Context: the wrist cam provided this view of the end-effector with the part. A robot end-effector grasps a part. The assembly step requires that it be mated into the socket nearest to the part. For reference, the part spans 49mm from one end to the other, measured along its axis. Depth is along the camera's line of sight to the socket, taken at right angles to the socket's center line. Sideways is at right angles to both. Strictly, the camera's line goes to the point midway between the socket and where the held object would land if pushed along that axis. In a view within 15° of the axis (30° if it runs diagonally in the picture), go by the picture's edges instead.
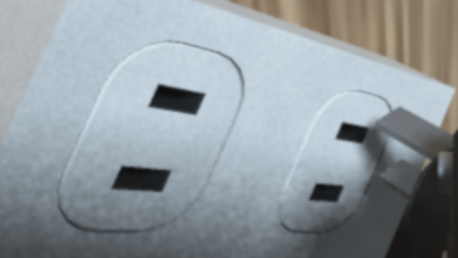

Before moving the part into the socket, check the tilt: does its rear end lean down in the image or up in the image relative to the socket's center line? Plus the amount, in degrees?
Down, 1°
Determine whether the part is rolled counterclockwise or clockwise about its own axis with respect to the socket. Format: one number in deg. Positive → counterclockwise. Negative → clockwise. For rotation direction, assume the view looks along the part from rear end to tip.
38
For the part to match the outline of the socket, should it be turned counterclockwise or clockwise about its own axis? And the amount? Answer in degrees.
Clockwise, 38°
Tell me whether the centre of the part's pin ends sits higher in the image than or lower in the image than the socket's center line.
Higher
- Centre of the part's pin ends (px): (388, 143)
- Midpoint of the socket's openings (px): (339, 162)
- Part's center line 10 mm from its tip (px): (426, 165)
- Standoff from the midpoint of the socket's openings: 9 mm
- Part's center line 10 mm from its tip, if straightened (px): (426, 165)
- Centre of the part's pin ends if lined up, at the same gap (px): (371, 183)
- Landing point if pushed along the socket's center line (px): (355, 124)
